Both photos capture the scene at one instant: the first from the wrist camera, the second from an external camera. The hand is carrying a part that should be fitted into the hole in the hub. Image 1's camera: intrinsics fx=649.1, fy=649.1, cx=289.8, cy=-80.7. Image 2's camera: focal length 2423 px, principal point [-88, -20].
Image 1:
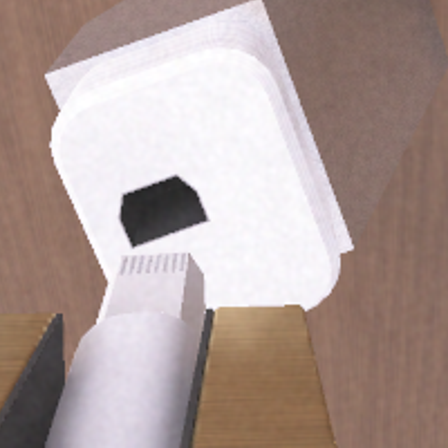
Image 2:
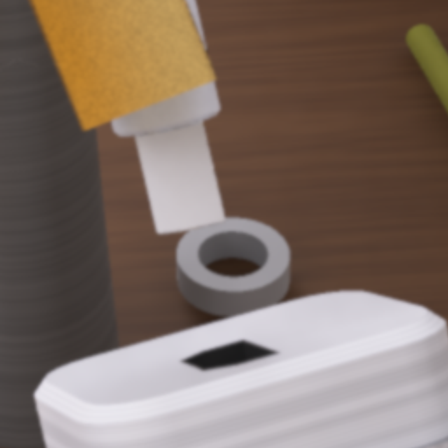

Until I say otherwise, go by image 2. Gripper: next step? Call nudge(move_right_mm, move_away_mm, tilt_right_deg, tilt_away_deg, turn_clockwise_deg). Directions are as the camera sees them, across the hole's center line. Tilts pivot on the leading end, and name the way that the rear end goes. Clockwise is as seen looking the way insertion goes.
nudge(0.6, -2.1, 0, 0, -18)
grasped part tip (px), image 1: [157, 281]
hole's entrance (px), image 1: [160, 209]
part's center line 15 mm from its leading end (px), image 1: [139, 375]
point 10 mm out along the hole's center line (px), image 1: [150, 250]
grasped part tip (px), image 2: [190, 222]
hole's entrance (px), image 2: [226, 356]
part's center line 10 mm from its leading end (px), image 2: [173, 147]
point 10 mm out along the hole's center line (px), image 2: [209, 281]
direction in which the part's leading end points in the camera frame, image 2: [0.23, 0.97, 0.03]
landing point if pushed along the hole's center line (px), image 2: [221, 353]
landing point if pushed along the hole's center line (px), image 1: [172, 205]
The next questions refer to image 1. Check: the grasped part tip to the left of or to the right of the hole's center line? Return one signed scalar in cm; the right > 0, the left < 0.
+0.18
